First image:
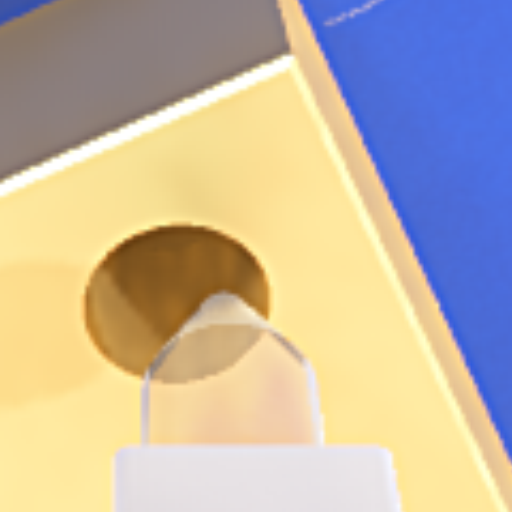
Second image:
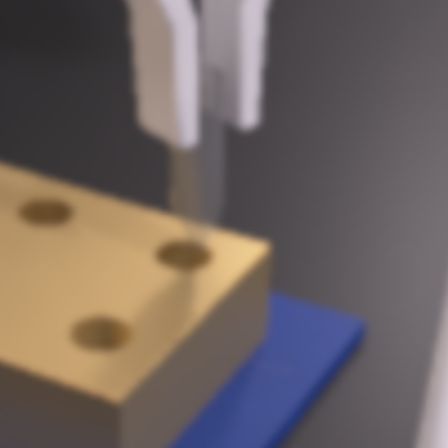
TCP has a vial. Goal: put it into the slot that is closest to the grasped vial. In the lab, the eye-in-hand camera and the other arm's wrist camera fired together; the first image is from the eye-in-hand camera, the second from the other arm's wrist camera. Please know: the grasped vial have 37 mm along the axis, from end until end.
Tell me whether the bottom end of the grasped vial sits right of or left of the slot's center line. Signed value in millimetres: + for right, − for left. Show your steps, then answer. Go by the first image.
Tip at (223, 310), slot at (177, 306)
Gap along the axis ≈ 3.1 mm
Pushed straight in, it lands at (219, 284)
Its miss has a component of 44.9 px right
Scale that way ≈ 15.77 px/mm
Offset = 44.9 / 15.77 = 2.8 mm
Answer: 2.8
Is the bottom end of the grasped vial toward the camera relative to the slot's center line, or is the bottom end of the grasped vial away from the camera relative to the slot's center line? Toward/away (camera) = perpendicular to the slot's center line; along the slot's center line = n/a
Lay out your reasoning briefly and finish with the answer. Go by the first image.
The first image: tip at (223, 310), slot at (177, 306)
The second image: tip at (198, 245), slot at (184, 255)
Let g be the gap along the axis, d the offset away from the first image's camera, and s the offset to the right in the first image
s ≈ 2.8 mm
In the first image it looks 0.7 mm out along the axis: 0.55 g + 0.84 d - 0.02 s = 0.7
In the second image it looks 2.0 mm out along the axis: 0.85 g - 0.37 d - 0.36 s = 2.0
Solving: g = 3.1 mm, d = -1.1 mm
Answer: Toward
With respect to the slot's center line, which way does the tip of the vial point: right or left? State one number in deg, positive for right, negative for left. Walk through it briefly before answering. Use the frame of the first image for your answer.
Tip at (223, 310)
10 mm back along its center line: (229, 403)
If it were straight, that would be at (238, 403)
The difference has a component of 9.0 px left
At about 17.15 px/mm, that's 9.0 / 17.15 = 0.5 mm
Its tail end leans asin(0.5 / 10) = 3° that way, so its tip points right
Answer: 3
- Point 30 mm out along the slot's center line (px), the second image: (187, 122)
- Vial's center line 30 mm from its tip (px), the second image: (197, 108)
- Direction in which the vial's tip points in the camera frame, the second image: [-0.06, 0.94, 0.32]
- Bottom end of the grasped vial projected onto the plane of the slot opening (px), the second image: (198, 258)
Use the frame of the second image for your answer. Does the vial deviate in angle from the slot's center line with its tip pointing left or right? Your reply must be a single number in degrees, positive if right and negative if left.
2
